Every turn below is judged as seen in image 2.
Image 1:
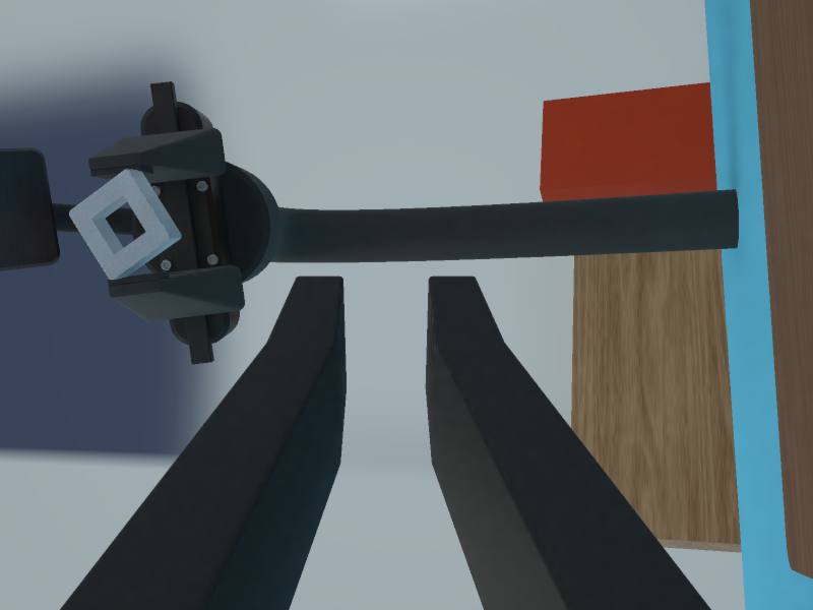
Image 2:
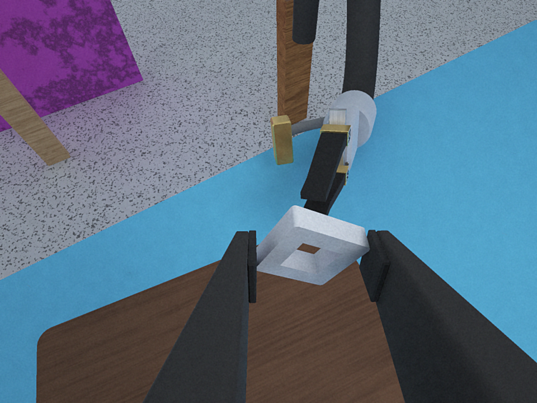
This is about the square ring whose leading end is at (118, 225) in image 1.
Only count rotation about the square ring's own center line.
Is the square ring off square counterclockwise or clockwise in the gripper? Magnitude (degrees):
26 degrees clockwise
